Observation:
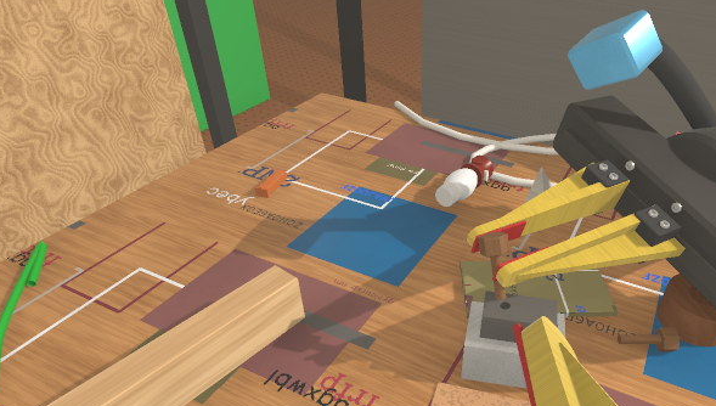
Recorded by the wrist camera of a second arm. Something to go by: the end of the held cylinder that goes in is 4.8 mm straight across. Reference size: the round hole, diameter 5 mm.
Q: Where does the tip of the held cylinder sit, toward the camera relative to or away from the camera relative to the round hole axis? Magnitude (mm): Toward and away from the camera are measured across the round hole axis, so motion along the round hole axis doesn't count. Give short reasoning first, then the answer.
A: Tip at (501, 297), round hole at (504, 305)
Gap along the axis ≈ 6.1 mm
Pushed straight in, it lands at (499, 307)
Its miss has a component of 3.2 px toward the camera
Scale that way ≈ 1.47 px/mm
Offset = 3.2 / 1.47 = 2.2 mm
So: toward, 2.2 mm
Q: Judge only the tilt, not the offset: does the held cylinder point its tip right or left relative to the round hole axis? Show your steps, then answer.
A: Tip at (501, 297)
20 mm back along its center line: (495, 256)
If it were straight, that would be at (506, 263)
The difference has a component of 12.2 px left
At about 2.3 px/mm, that's 12.2 / 2.3 = 5.3 mm
Its back end leans asin(5.3 / 20) = 15° that way, so its tip points right
So: right
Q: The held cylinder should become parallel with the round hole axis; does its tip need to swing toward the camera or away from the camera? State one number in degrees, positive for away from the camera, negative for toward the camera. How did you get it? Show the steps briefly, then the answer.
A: If it were straight, the held cylinder would be seen about 48° from end-on
It's seen about 70° from end-on
Its back end leans 70 - 48 = 22° away from the camera, so its tip points toward the camera
So: 22
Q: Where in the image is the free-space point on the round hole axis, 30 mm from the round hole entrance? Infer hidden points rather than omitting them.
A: (513, 254)
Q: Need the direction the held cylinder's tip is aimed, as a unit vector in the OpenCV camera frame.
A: [0.16, 0.95, 0.27]
